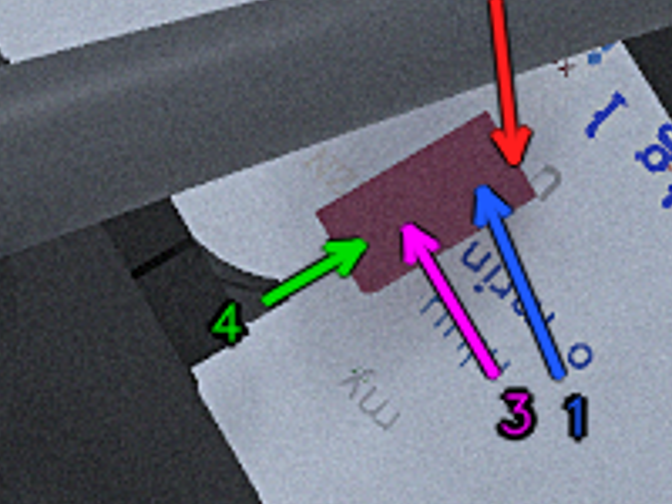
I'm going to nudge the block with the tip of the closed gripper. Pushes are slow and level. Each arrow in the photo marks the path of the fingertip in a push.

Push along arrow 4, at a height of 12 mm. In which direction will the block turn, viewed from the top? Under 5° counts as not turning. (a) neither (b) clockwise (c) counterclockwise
a
